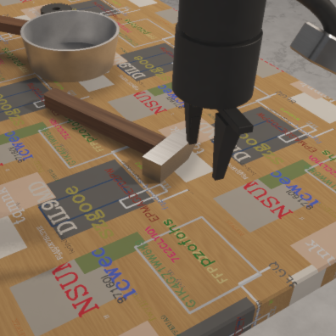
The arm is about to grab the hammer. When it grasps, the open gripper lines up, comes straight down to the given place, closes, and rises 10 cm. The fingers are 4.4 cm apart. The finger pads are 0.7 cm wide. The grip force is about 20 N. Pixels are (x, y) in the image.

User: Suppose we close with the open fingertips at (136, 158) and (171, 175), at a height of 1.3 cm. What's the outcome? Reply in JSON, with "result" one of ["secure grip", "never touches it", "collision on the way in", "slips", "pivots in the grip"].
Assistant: {"result": "secure grip"}
